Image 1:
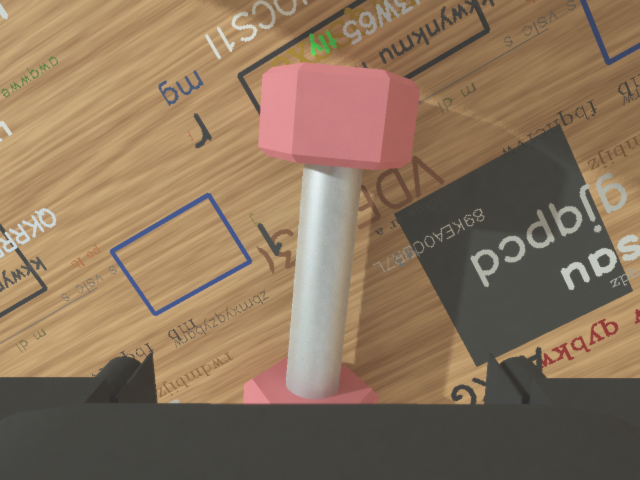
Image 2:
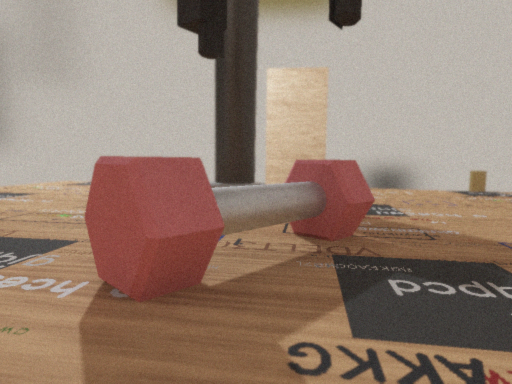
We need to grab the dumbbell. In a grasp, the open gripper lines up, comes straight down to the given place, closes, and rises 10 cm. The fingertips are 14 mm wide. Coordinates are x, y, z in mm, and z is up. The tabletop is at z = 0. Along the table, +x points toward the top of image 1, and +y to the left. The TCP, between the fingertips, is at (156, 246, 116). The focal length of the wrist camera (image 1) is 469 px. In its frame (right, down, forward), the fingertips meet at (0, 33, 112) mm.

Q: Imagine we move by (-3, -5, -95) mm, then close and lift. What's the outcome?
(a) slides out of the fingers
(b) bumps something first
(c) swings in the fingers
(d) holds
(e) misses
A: d

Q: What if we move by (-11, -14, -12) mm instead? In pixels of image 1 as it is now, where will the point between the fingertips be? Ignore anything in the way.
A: (372, 394)
